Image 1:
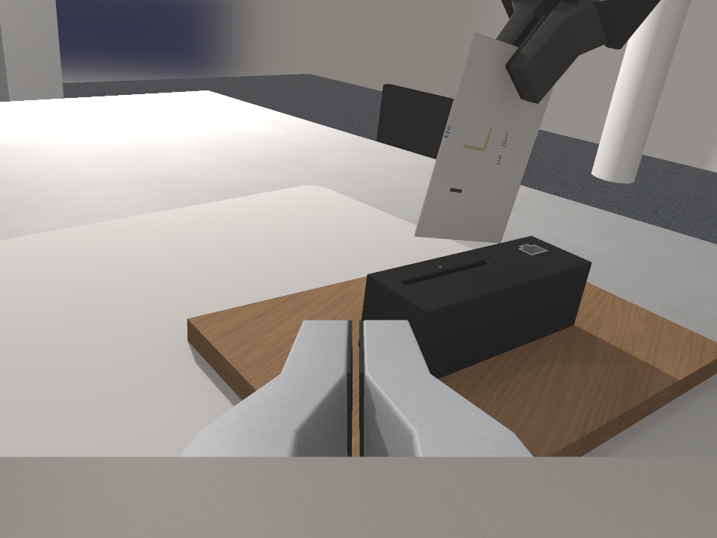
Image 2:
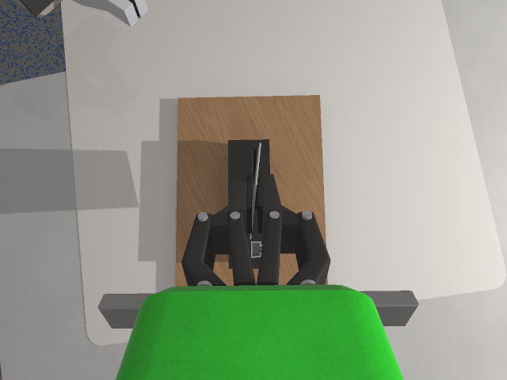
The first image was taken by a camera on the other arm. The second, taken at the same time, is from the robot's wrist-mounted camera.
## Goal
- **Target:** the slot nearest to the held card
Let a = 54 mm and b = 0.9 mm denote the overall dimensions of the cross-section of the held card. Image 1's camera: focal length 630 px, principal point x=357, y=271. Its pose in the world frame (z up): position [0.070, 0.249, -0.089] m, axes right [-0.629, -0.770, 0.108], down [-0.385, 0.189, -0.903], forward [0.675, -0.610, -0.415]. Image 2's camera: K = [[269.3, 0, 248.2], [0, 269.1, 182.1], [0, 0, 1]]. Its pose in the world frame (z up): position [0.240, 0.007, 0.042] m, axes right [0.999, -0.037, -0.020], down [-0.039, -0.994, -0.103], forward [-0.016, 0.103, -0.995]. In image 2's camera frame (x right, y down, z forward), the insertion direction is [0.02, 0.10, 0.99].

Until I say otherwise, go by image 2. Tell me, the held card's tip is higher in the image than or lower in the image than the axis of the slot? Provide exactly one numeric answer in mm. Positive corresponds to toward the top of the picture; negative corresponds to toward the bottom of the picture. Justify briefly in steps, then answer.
Tip at x=254, y=181, slot at x=254, y=178
Gap along the axis ≈ 15.5 mm
Pushed straight in, it lands at x=254, y=183
Its miss has a component of 4.3 px toward the bottom of the picture
Scale that way ≈ 1.07 px/mm
Offset = 4.3 / 1.07 = 4.0 mm
Final answer: -4.0
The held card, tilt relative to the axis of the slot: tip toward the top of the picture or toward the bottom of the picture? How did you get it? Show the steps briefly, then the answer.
Tip at x=254, y=181
50 mm back along its center line: x=255, y=186
If it were straight, that would be at x=255, y=173
The difference has a component of 12.7 px toward the bottom of the picture
At about 1.45 px/mm, that's 12.7 / 1.45 = 8.8 mm
Its tail end leans asin(8.8 / 50) = 10° that way, so its tip points toward the top of the picture
Final answer: up
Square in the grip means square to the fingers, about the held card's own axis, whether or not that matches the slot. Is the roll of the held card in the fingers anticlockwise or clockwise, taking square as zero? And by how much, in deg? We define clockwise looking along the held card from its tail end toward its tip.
7° clockwise
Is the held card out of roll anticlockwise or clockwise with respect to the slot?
clockwise
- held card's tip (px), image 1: x=459, y=239
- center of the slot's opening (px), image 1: x=447, y=271
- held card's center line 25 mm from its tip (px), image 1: x=476, y=187
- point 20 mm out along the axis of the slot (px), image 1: x=455, y=231
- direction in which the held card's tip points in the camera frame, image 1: [-0.25, 0.92, 0.31]
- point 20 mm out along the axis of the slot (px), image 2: x=255, y=176
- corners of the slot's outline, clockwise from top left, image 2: x=252, y=149, x=256, y=149, x=257, y=209, x=253, y=209
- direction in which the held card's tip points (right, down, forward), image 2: [0.02, -0.07, 1.00]
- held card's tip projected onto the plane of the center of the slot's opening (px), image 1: x=453, y=270
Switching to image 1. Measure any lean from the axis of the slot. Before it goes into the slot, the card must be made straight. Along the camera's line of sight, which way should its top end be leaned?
Toward the camera
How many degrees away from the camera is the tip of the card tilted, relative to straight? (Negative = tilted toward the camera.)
-8°
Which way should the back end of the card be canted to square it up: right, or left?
It should be canted left.
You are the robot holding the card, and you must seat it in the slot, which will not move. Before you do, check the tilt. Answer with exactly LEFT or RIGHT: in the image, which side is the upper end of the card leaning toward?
RIGHT
